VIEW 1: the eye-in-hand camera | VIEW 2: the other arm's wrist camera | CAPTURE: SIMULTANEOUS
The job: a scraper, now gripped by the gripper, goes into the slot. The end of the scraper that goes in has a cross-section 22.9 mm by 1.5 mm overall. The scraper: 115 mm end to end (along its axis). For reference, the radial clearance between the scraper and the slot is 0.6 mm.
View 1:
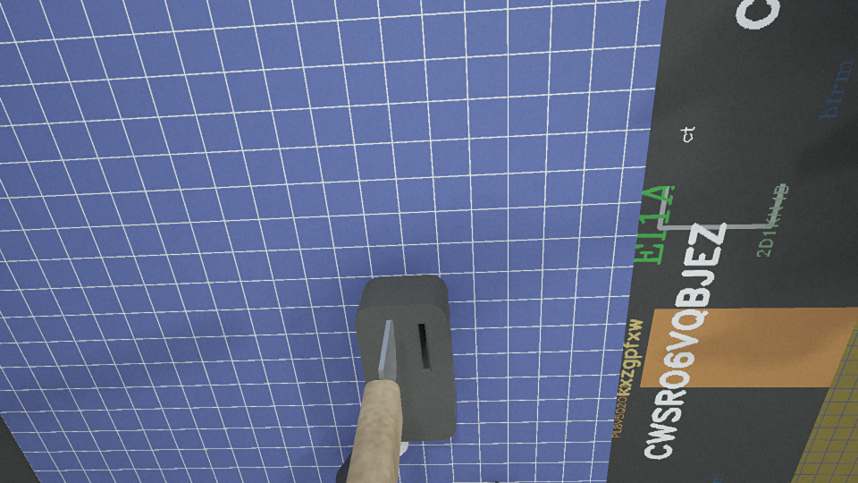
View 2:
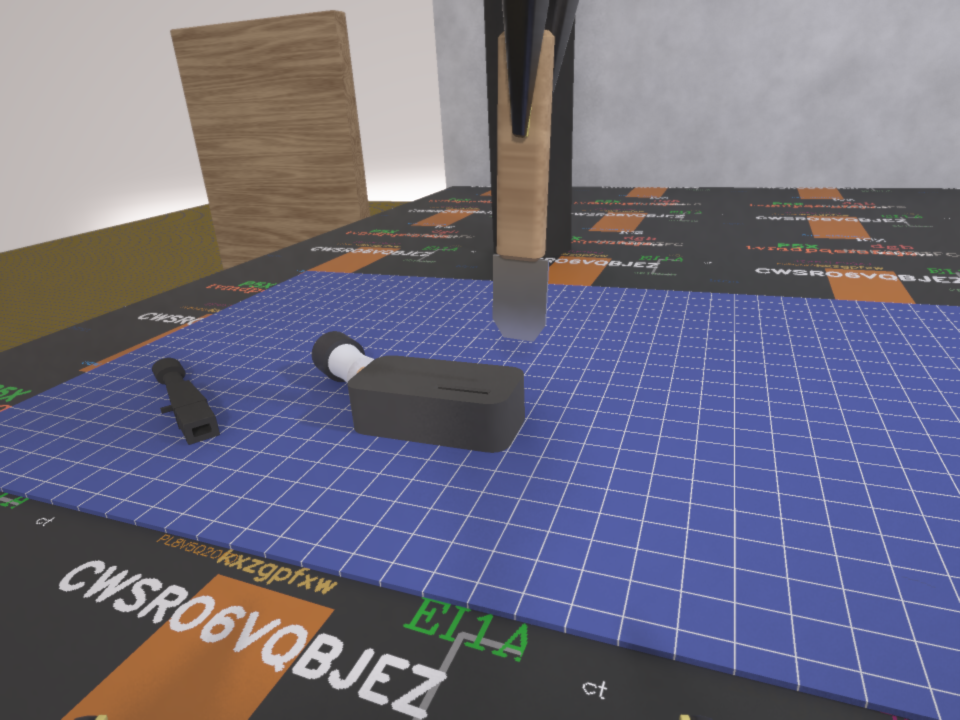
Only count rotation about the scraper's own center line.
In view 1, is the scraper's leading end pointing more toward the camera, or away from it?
away
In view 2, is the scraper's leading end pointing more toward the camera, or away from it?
away
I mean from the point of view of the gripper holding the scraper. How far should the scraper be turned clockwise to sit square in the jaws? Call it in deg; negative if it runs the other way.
3
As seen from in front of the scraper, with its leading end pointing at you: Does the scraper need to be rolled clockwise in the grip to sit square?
no
